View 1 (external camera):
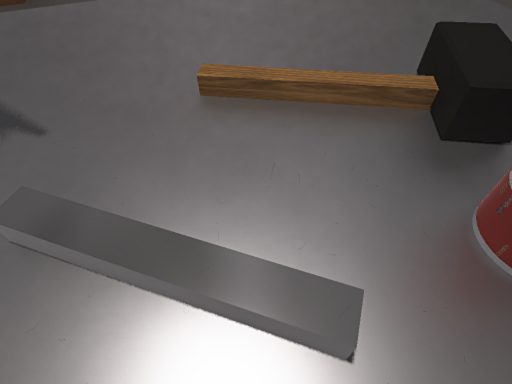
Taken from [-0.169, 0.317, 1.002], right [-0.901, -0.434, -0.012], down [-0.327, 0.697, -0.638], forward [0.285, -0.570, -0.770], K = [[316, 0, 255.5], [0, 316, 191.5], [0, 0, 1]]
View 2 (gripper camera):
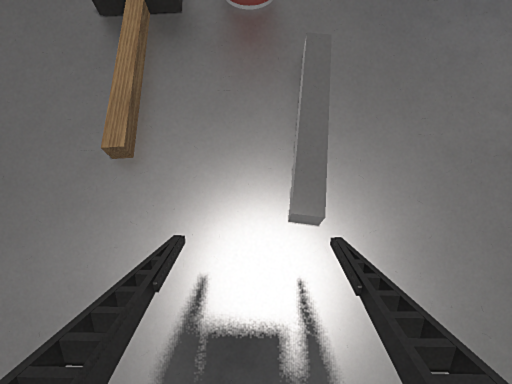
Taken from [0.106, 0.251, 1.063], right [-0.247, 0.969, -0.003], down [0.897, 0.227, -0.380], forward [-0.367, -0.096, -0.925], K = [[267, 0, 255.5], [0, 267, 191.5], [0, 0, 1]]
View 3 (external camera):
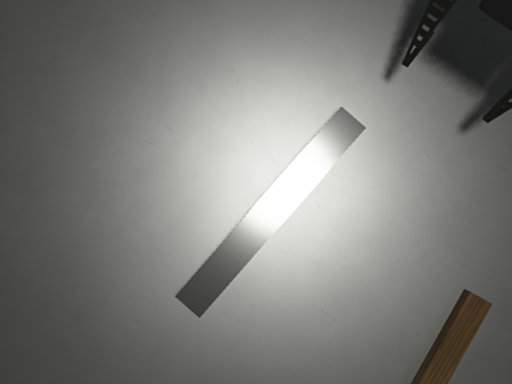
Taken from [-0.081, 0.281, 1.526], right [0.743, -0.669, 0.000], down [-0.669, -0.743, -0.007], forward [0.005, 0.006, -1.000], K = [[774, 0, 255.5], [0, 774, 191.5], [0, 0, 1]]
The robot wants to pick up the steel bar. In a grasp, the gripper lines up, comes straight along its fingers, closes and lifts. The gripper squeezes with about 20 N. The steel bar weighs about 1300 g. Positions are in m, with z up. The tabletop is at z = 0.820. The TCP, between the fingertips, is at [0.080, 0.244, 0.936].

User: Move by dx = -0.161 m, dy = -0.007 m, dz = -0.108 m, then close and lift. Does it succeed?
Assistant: No

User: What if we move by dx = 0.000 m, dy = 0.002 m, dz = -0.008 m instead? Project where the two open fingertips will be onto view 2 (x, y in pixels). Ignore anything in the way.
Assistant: [193, 242] and [330, 244]

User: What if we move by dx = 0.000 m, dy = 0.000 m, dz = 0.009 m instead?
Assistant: [180, 234] and [335, 236]
